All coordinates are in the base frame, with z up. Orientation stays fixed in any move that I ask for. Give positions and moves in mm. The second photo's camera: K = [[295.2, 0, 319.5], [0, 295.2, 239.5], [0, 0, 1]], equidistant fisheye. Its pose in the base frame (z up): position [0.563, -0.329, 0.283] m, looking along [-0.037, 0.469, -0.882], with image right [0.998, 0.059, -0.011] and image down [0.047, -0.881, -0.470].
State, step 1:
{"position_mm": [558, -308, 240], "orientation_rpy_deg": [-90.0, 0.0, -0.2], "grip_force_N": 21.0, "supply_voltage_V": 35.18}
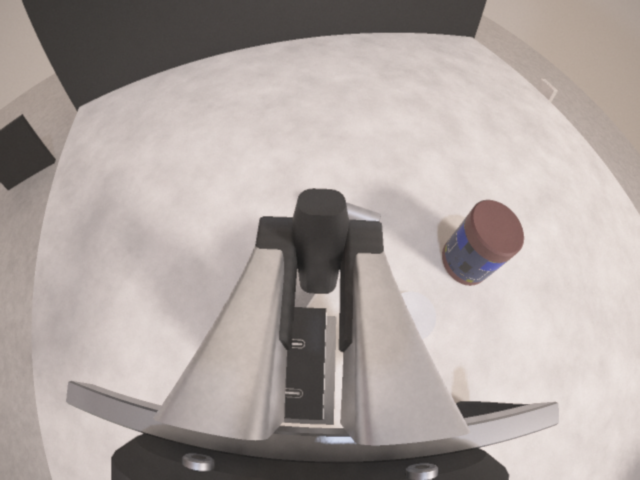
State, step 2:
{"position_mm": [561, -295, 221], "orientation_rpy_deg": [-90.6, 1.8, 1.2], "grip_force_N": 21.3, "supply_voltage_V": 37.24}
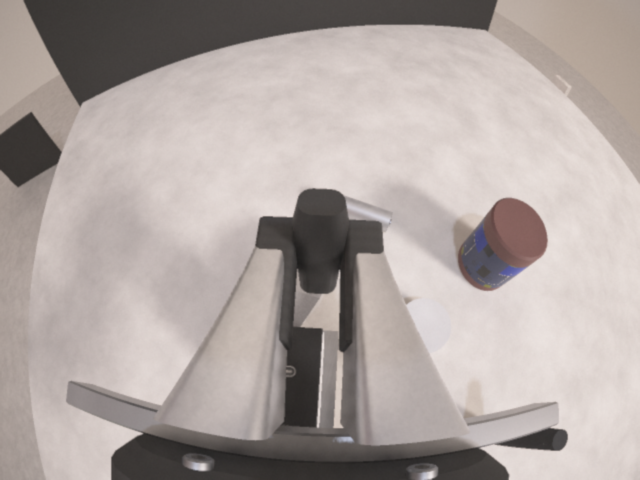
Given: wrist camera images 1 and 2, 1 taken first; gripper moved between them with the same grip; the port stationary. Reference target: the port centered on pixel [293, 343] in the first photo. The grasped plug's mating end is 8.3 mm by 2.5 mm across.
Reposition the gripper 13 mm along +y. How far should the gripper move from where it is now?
[0, 13, 0]
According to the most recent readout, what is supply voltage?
37.24 V
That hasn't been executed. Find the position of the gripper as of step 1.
[558, -308, 240]
